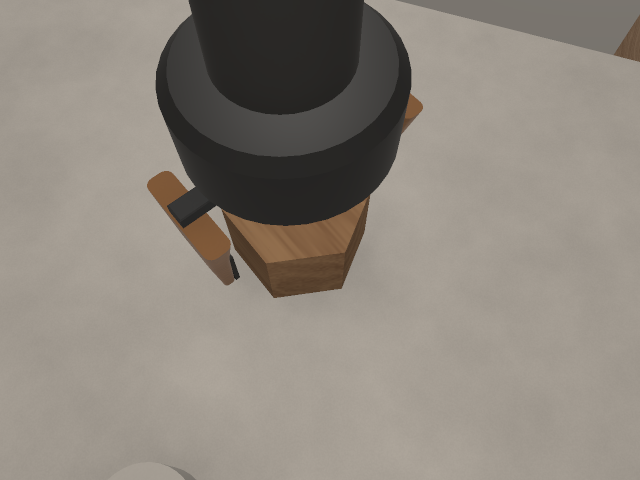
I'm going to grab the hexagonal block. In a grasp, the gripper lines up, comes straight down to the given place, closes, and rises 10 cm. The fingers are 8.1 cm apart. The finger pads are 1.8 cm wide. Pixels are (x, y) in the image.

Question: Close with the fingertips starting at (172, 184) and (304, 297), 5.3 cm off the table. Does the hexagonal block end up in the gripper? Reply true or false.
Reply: false
